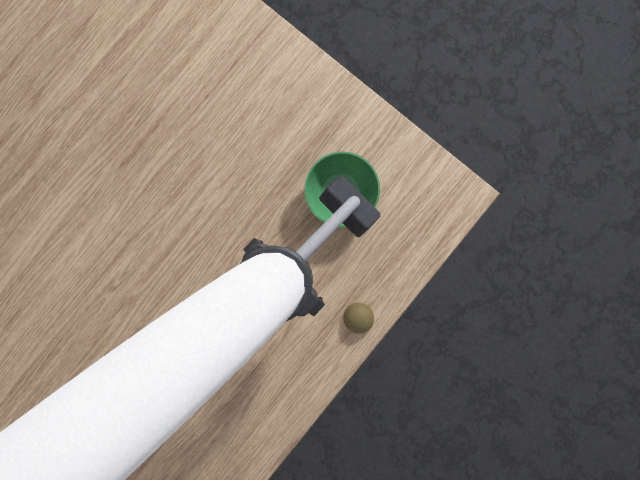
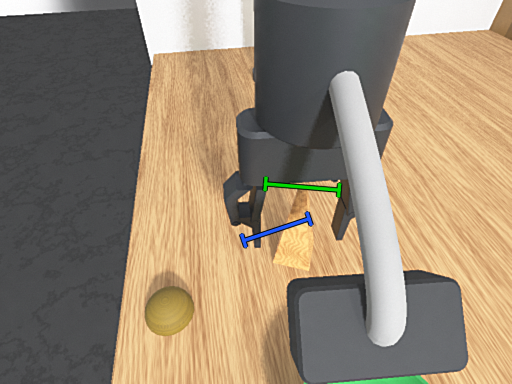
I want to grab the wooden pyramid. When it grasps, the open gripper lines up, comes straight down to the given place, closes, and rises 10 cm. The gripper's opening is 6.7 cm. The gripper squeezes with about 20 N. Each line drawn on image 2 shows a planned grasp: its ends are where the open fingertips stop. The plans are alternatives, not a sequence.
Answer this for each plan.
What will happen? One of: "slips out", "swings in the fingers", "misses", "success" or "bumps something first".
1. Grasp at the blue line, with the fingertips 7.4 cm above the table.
bumps something first
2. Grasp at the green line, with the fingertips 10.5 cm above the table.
misses
